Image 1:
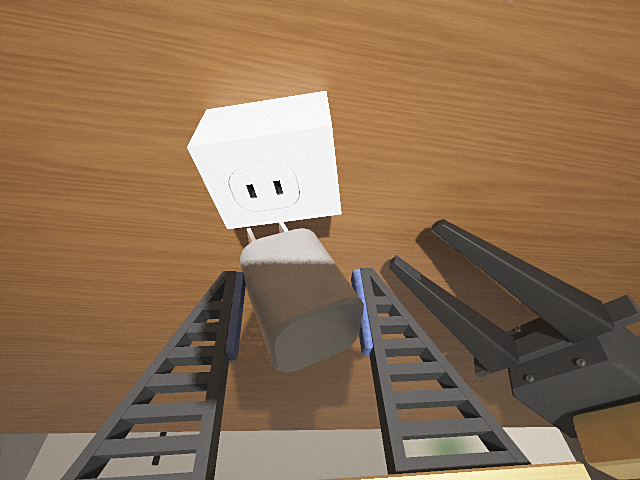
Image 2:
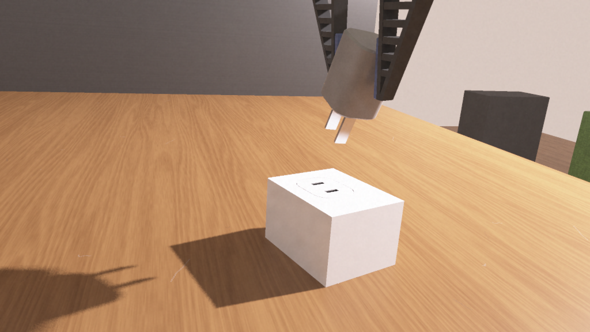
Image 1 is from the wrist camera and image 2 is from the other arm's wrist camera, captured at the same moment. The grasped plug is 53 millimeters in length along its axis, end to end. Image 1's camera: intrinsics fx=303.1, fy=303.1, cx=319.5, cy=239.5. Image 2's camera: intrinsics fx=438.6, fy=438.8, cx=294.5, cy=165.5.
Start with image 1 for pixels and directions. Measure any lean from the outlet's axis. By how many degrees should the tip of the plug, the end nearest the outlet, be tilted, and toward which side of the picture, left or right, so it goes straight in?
19.8° to the right
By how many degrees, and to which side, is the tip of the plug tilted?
19.8° to the left
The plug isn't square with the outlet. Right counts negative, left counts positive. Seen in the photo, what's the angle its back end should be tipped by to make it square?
19.8°
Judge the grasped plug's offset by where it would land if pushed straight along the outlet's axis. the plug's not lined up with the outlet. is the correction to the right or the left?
to the left
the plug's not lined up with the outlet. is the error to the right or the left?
to the right
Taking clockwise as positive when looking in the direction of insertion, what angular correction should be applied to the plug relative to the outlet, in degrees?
-9.9°
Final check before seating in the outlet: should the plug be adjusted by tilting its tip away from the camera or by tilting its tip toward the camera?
It should be adjusted by tilting its tip 10.8° toward the camera.
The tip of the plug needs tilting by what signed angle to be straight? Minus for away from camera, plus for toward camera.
+10.8°
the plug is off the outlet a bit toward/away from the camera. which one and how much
toward, 2.3 mm
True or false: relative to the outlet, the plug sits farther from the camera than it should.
False
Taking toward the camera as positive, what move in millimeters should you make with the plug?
-2.3 mm
